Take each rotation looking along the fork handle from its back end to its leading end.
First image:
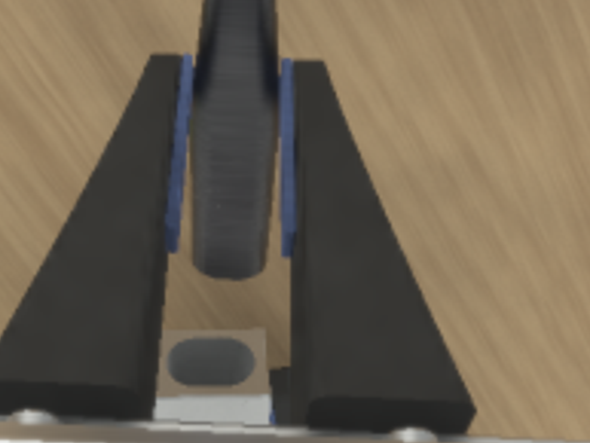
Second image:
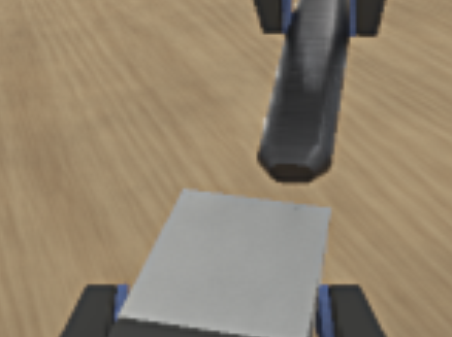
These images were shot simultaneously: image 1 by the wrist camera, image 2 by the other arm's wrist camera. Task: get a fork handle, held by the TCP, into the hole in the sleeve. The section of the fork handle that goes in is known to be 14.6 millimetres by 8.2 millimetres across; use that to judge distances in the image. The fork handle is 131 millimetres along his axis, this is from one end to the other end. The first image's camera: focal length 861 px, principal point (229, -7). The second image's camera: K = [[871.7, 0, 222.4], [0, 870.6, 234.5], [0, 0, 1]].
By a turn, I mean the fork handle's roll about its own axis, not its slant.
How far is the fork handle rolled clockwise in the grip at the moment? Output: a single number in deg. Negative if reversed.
0
